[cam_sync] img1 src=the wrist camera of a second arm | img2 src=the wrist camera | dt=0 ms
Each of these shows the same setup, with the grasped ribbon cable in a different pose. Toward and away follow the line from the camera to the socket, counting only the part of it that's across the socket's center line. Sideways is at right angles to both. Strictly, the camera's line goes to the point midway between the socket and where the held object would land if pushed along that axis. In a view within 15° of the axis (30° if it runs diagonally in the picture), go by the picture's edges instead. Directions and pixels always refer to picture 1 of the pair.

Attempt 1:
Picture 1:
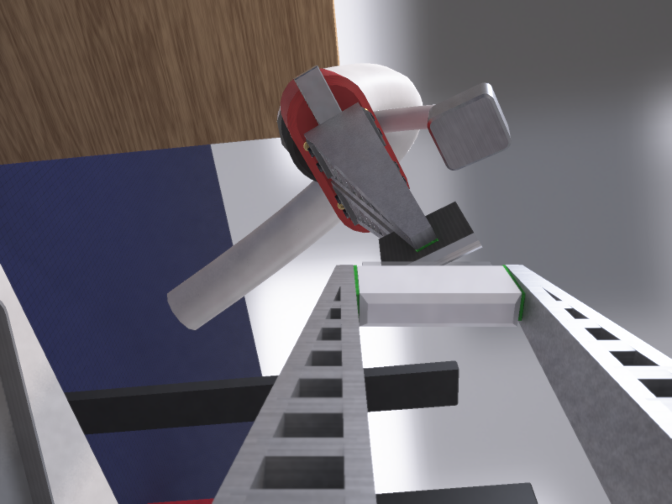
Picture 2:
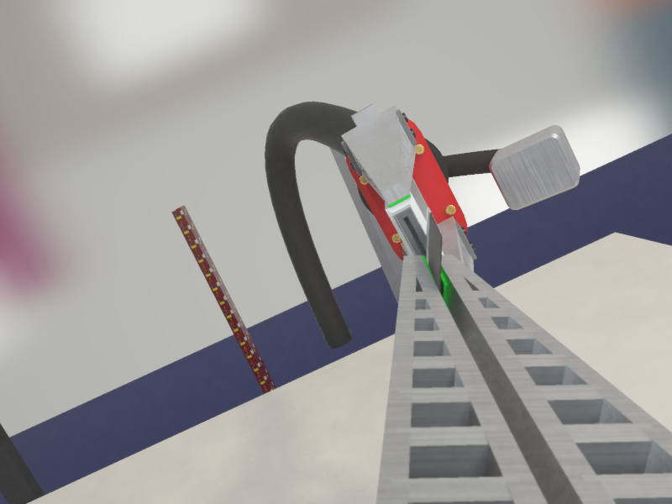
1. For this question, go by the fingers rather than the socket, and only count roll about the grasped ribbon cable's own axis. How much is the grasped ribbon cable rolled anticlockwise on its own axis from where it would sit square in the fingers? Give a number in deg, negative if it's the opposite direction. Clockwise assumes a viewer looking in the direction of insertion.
0
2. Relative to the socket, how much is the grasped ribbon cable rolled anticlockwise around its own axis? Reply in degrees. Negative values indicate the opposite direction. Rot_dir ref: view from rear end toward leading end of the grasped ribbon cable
-29

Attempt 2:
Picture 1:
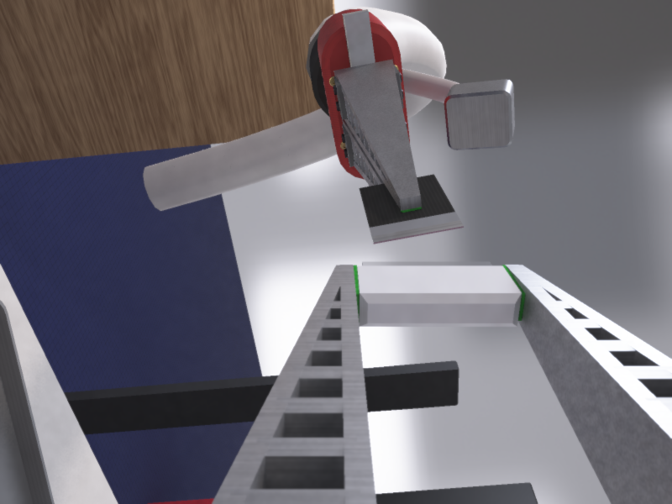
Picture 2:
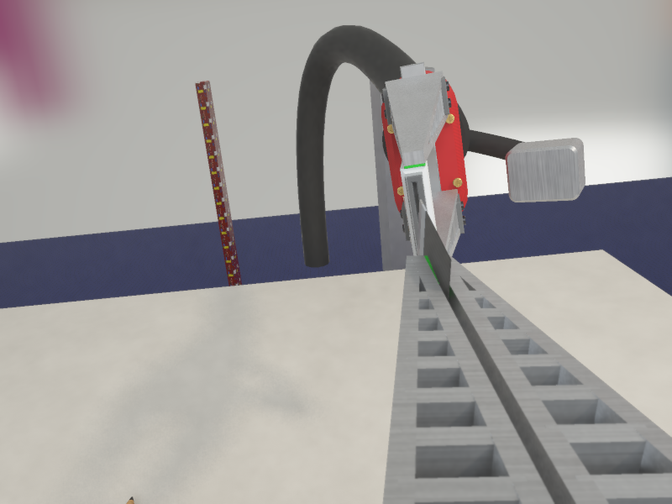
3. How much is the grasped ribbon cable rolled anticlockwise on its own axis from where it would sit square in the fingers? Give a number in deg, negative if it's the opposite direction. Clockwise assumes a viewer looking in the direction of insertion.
0
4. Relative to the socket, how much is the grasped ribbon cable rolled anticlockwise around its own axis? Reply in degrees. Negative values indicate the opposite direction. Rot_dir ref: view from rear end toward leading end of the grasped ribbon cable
-10

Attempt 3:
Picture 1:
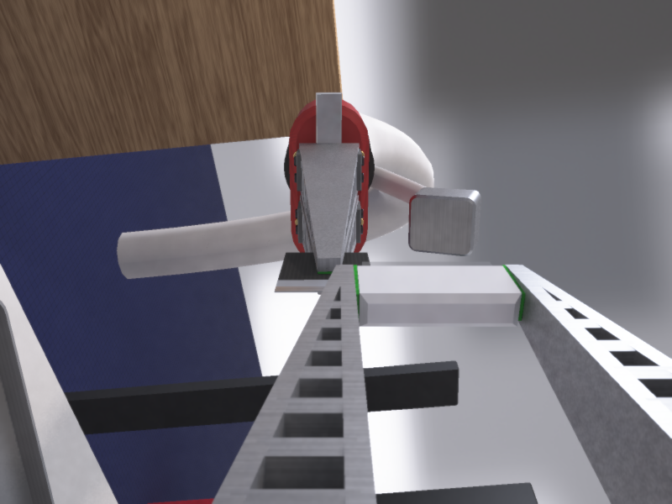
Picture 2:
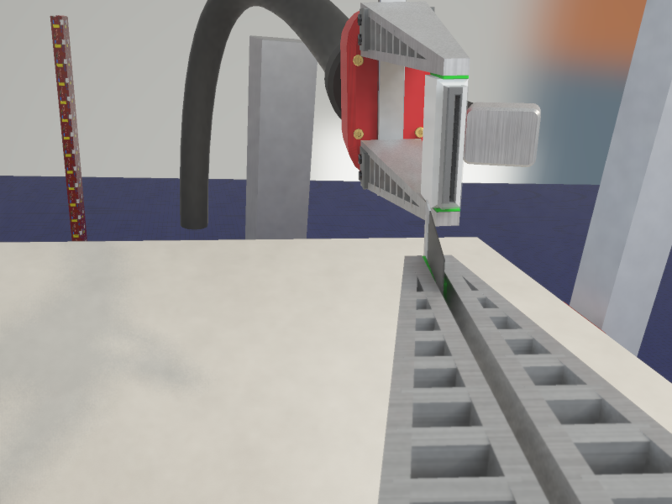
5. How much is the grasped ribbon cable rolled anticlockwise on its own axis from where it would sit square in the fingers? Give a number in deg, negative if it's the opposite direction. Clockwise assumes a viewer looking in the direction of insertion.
0
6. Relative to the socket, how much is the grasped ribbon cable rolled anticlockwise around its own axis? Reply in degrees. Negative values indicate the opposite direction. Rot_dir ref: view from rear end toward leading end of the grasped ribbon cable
0

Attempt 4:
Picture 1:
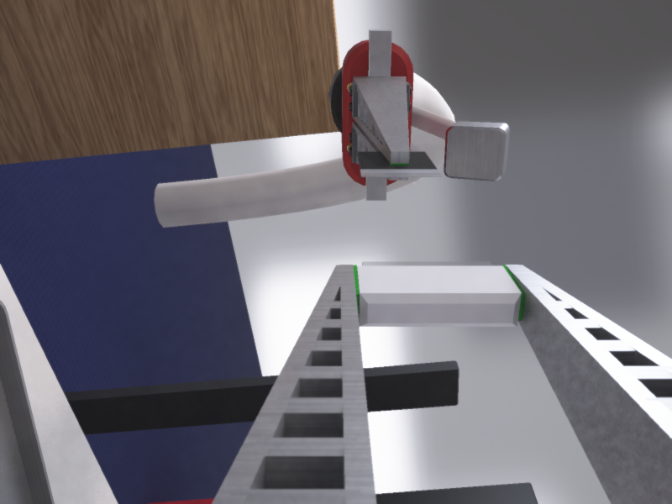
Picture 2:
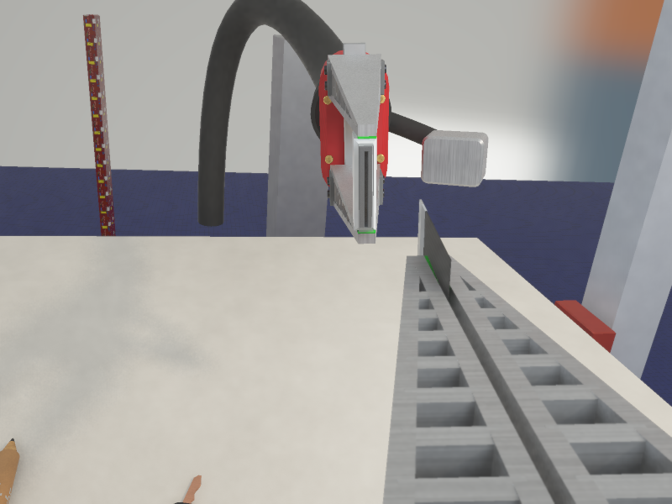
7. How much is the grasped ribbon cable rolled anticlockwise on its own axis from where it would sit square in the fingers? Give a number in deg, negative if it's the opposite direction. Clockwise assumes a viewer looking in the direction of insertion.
0
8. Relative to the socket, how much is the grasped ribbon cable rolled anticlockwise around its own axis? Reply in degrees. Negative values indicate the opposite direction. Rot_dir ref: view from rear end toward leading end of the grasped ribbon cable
0

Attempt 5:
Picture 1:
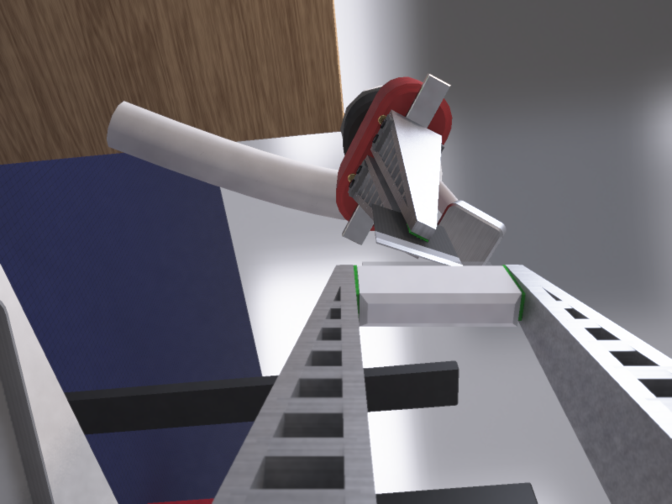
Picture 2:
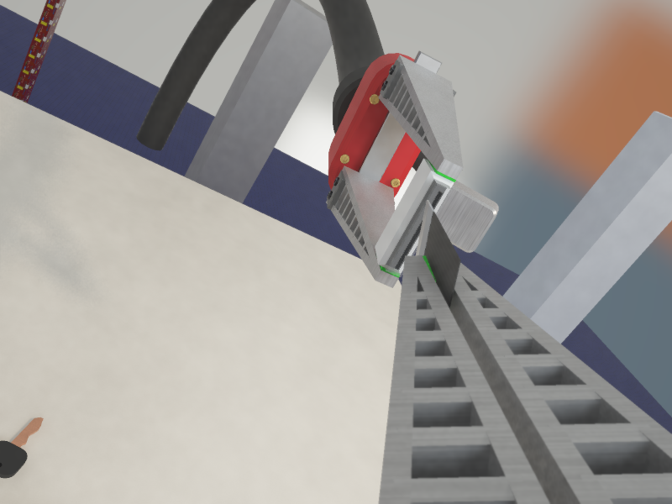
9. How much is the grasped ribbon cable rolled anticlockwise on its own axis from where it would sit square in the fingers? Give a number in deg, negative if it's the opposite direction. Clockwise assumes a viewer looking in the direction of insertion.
-9
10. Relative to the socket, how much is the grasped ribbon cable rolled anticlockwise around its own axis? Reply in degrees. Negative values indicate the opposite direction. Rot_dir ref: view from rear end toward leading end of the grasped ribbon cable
18
